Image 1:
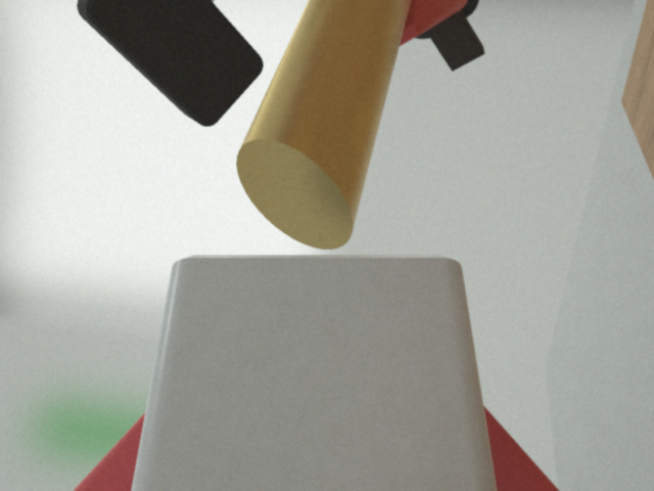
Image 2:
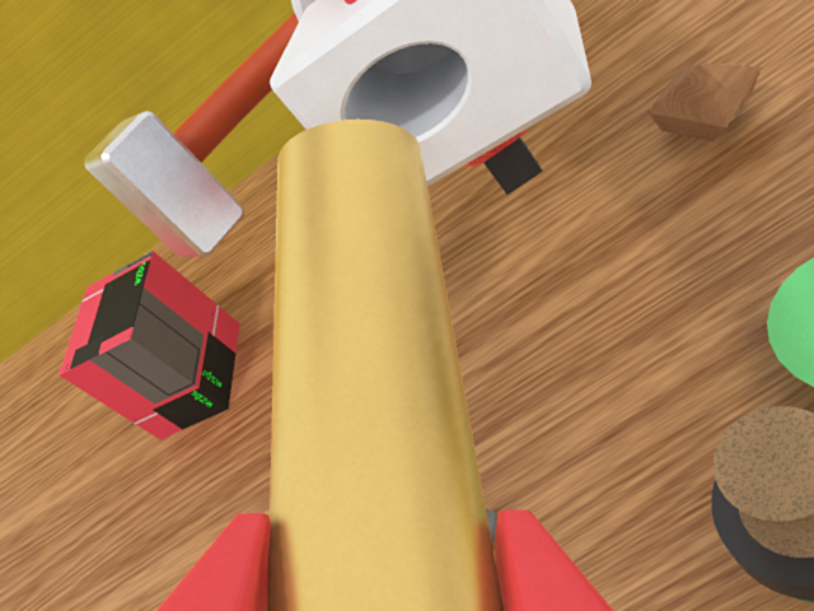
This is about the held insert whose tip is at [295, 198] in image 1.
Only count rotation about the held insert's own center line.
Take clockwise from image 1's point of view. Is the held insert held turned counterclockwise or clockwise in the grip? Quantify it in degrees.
clockwise, 3°

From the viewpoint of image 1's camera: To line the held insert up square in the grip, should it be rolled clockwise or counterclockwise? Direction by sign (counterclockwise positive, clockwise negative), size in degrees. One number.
3

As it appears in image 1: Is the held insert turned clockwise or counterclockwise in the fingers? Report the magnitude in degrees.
clockwise, 3°
